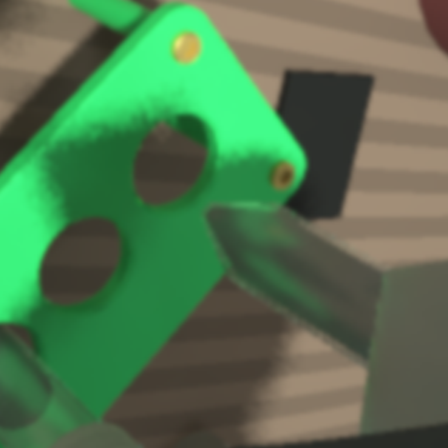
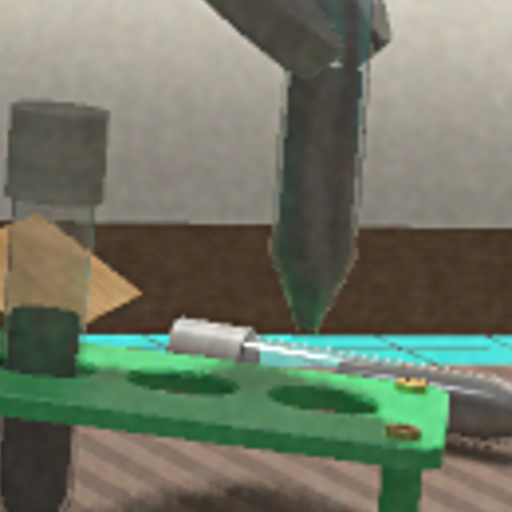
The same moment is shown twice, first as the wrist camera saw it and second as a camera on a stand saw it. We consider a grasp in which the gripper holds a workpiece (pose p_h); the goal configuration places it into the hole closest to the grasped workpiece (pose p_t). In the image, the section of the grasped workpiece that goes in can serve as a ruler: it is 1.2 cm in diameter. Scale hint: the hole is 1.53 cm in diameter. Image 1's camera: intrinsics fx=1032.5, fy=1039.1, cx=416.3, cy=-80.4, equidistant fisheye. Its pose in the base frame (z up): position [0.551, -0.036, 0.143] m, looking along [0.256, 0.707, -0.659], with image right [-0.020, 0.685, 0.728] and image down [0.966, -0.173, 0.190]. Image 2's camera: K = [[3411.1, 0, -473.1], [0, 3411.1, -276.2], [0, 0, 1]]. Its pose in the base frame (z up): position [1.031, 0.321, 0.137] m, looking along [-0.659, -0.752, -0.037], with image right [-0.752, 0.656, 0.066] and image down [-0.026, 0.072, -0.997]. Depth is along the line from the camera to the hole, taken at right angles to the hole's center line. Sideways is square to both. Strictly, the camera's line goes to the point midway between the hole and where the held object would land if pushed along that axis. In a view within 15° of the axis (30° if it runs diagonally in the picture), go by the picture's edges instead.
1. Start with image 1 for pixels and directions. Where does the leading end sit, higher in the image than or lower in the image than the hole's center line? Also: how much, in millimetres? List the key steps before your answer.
Leading end at [209, 212], hole at [179, 165]
Gap along the axis ≈ 10.0 mm
Pushed straight in, it lands at [169, 185]
Its miss has a component of 22.6 px down in the image
Scale that way ≈ 6.8 px/mm
Offset = 22.6 / 6.8 = 3.3 mm
Answer: lower, 3.3 mm
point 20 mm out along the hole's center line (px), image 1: [265, 219]
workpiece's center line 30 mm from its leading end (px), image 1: [359, 307]
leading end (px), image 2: [306, 329]
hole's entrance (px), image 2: [324, 400]
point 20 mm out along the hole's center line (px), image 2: [335, 261]
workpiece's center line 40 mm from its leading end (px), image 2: [328, 50]
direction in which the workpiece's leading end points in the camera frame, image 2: [-0.07, 1.00, 0.04]
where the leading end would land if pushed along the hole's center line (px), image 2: [301, 399]
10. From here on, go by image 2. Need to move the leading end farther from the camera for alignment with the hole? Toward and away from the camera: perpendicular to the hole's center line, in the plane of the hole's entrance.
yes
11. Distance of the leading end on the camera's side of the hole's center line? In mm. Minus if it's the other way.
1.1
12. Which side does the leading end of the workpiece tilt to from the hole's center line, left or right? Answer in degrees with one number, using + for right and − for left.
0
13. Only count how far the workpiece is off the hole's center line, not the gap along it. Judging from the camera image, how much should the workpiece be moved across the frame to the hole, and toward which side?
3.2 mm toward the right
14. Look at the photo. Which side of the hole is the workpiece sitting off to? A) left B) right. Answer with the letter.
A
